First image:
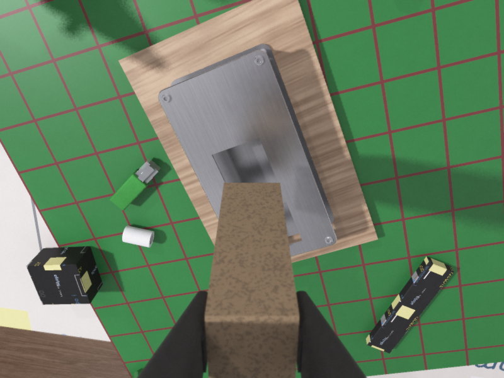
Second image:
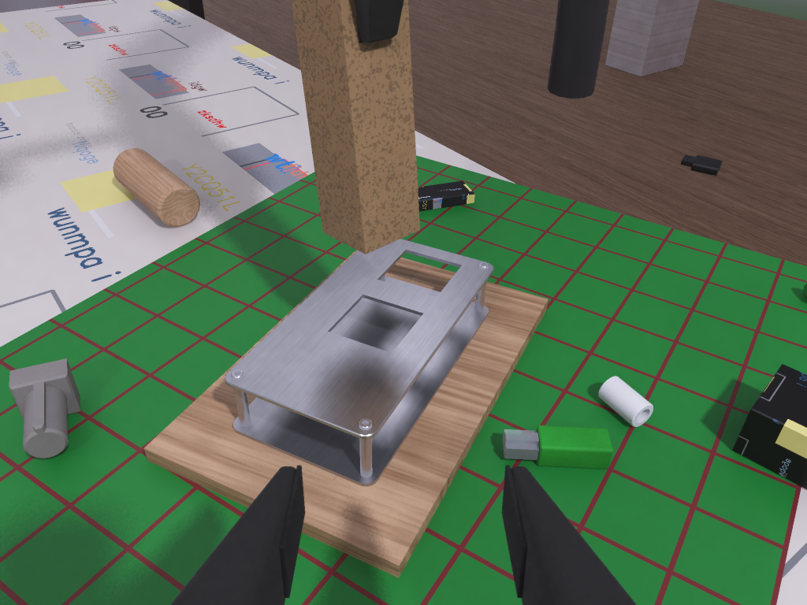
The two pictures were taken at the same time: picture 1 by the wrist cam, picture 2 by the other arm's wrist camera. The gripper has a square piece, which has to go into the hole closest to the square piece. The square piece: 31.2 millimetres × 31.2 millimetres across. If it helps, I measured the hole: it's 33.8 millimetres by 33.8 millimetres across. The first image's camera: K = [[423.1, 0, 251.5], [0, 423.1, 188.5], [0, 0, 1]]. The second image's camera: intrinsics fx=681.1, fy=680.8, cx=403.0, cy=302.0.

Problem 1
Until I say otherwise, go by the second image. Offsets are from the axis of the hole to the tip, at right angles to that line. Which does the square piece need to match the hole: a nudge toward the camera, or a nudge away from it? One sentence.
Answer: It needs a nudge toward the camera.
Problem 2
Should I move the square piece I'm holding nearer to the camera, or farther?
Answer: I should move it nearer.
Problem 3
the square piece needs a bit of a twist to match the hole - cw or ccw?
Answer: ccw
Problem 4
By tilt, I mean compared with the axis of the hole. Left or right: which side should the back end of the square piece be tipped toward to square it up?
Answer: Right
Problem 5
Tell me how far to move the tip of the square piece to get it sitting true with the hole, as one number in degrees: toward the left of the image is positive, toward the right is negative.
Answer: 4°
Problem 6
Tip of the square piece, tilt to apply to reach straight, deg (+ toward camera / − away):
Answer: -4°
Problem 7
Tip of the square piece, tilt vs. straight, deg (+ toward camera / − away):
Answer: 4°
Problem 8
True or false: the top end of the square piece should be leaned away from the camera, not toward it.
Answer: False
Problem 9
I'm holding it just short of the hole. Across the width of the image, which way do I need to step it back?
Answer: To the right.
